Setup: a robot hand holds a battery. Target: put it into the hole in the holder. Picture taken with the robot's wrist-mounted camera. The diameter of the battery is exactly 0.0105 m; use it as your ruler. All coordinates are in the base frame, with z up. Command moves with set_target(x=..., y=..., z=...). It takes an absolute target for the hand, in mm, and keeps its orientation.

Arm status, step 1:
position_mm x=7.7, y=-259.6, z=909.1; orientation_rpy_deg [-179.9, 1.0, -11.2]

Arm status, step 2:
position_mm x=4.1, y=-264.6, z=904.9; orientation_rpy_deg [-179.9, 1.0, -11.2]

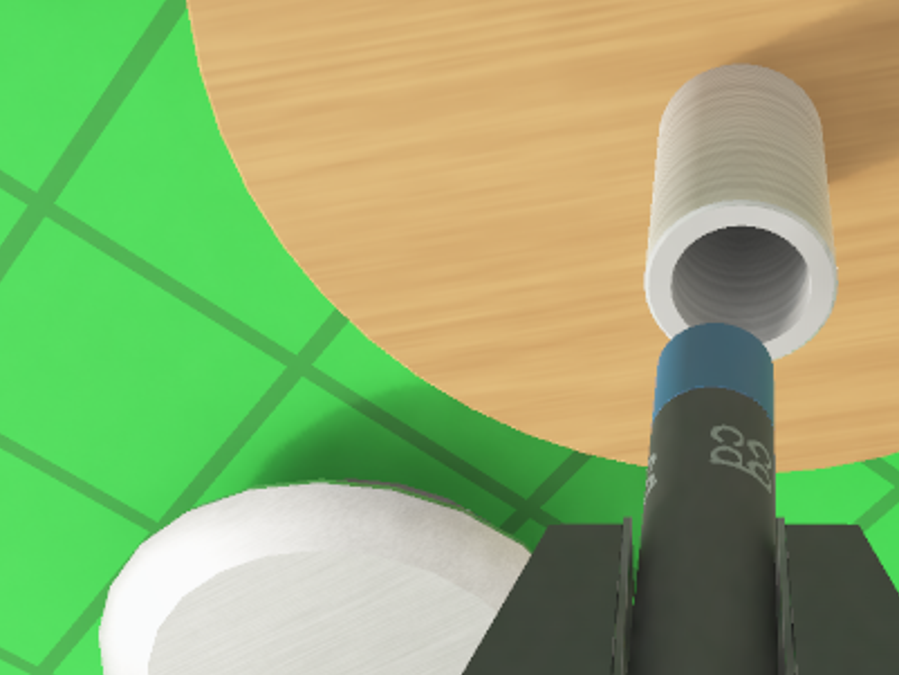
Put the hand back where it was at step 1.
set_target(x=7.7, y=-259.6, z=909.1)
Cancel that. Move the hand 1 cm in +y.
set_target(x=4.1, y=-254.6, z=904.9)
